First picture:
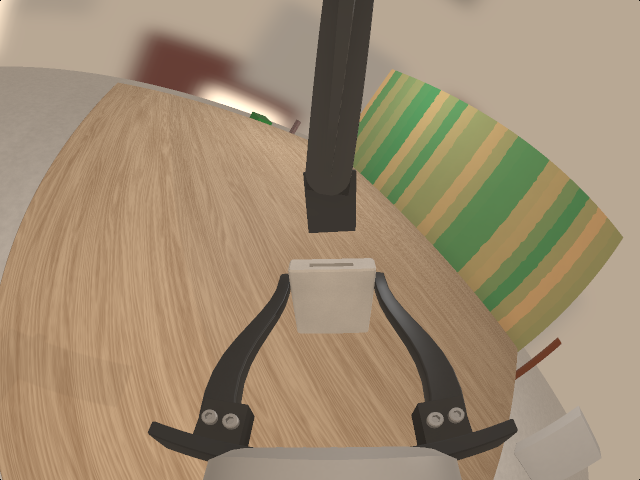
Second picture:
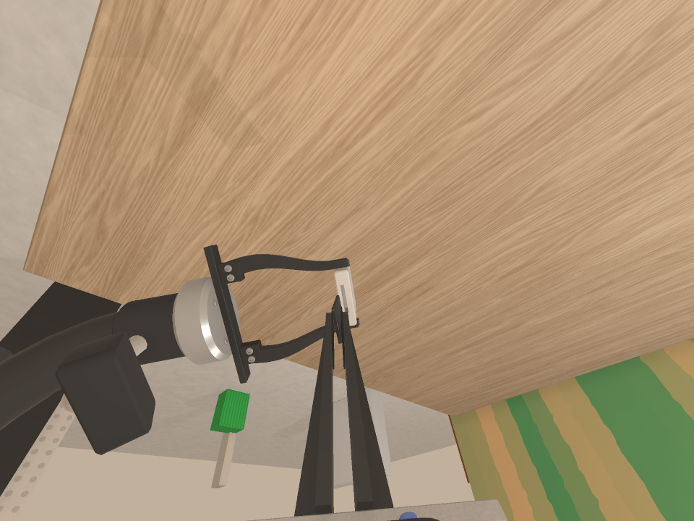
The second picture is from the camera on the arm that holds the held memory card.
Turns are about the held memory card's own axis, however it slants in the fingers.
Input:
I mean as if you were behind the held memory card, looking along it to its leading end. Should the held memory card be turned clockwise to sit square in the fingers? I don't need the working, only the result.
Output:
Yes

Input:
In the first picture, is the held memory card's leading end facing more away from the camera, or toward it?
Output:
Away

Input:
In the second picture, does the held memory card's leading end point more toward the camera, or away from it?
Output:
Away
